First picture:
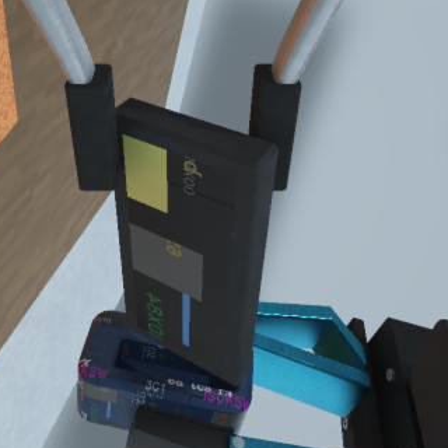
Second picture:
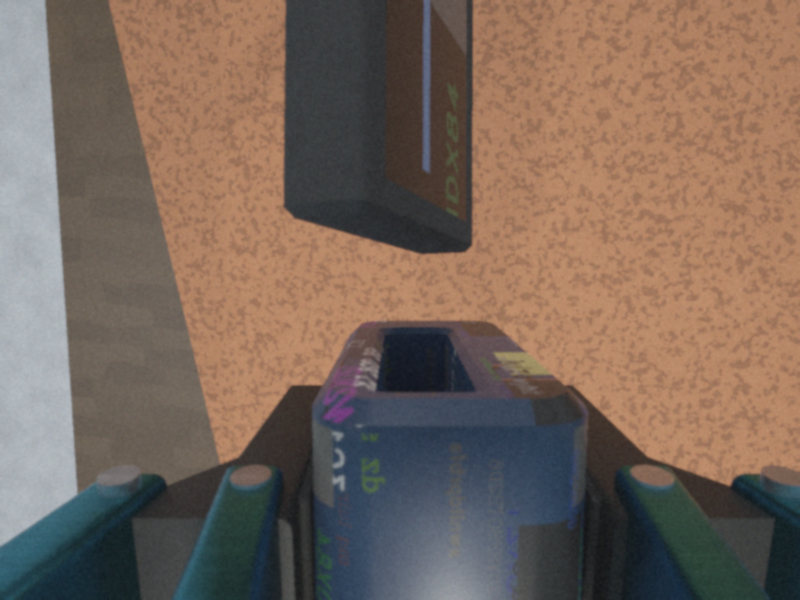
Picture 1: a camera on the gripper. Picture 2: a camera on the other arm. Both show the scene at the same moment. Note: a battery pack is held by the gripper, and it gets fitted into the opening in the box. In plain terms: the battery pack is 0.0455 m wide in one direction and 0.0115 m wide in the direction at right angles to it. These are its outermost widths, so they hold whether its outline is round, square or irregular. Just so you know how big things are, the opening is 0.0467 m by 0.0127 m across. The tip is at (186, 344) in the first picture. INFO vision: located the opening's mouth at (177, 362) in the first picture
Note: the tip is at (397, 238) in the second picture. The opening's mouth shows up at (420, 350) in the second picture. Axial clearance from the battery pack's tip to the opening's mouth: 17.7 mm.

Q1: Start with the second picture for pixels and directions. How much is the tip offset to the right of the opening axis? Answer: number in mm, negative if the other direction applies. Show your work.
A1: Tip at (397, 238), opening at (420, 350)
Gap along the axis ≈ 17.7 mm
Pushed straight in, it lands at (397, 352)
Its miss has a component of 22.4 px to the left
Scale that way ≈ 6.32 px/mm
Offset = 22.4 / 6.32 = 3.5 mm
Final answer: -3.5

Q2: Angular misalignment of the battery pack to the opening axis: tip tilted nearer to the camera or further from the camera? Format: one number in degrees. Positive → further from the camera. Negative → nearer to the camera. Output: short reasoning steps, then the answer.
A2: Tip at (397, 238)
30 mm back along its center line: (398, 45)
If it were straight, that would be at (397, 34)
The difference has a component of 9.5 px further from the camera
At about 2.42 px/mm, that's 9.5 / 2.42 = 3.9 mm
Its rear end leans asin(3.9 / 30) = 7° that way, so its tip points nearer to the camera
Final answer: -7

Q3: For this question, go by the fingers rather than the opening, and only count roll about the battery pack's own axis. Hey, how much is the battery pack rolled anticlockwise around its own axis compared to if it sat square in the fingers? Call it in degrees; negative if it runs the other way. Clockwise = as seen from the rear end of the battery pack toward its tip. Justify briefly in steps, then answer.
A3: Across its tip, its midline runs from (371, 240) to (424, 237)
Square in the fingers, that would run from (368, 238) to (426, 239)
So it's rolled about 32° clockwise
Final answer: -32

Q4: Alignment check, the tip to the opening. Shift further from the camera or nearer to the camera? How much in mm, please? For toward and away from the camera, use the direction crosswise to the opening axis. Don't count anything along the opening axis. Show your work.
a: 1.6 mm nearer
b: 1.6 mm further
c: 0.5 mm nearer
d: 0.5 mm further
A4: The second picture: tip at (397, 238), opening at (420, 350)
The first picture: tip at (186, 344), opening at (177, 362)
Let g be the gap along the axis, d the offset away from the second picture's camera, and s the offset to the right in the second picture
s ≈ -3.5 mm
In the second picture it looks 17.1 mm out along the axis: 0.98 g + 0.2 d = 17.1
In the first picture it looks 1.7 mm across the axis (right is positive): -1.0 d - 0.03 s = 1.7
Solving: g = 17.8 mm, d = -1.6 mm
Final answer: b

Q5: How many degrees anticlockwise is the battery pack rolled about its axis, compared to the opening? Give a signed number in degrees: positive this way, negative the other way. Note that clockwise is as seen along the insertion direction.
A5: -23

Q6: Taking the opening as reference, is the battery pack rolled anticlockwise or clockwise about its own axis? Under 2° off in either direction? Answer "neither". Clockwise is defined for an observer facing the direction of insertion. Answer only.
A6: Clockwise
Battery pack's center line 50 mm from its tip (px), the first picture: (187, 243)
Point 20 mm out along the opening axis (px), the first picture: (184, 331)
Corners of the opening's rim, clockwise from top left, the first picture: (121, 336), (239, 360), (237, 391), (113, 365)
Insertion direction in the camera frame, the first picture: [-0.13, 0.79, 0.60]
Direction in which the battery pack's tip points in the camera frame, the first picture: [0.00, 0.81, 0.58]
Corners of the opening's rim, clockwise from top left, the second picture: (384, 328), (447, 328), (481, 389), (373, 389)
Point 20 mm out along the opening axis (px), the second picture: (420, 224)
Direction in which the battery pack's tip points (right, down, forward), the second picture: [0.00, 1.00, -0.03]
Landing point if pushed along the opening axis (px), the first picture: (180, 372)

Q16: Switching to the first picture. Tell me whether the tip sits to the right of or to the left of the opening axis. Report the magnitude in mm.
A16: Right, 1.7 mm

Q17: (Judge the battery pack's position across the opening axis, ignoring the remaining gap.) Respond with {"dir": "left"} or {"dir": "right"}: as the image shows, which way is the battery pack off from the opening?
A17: {"dir": "right"}

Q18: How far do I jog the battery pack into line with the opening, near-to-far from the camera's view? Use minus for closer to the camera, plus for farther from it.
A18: +3.5 mm

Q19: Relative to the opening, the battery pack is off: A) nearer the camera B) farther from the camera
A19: A
